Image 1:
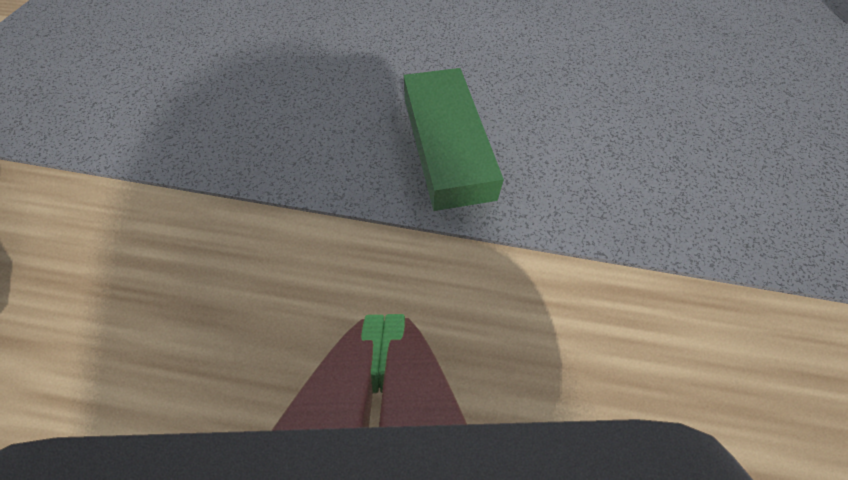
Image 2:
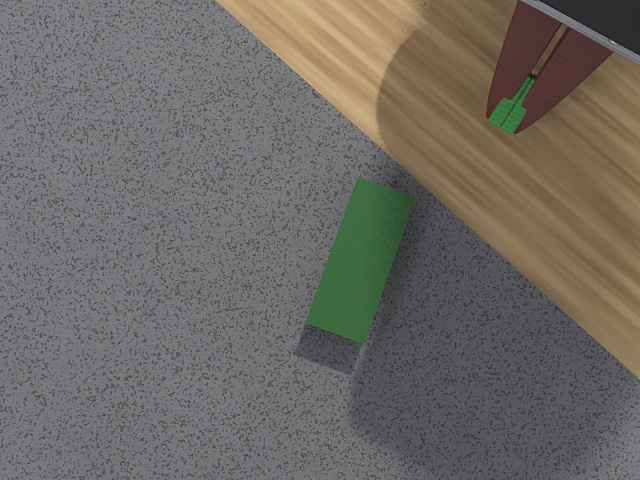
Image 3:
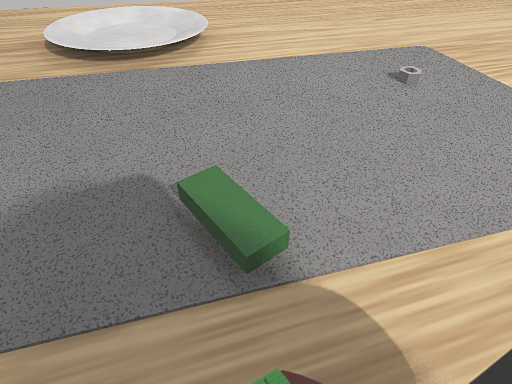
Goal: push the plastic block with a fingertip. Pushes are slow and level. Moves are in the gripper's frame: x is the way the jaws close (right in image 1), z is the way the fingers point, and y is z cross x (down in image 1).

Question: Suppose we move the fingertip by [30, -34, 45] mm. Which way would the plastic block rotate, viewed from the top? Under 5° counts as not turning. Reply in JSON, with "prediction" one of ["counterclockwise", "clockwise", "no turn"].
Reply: {"prediction": "counterclockwise"}

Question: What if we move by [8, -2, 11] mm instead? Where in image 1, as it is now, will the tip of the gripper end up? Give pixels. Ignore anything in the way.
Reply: [411, 298]

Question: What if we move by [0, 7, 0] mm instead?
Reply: [386, 341]
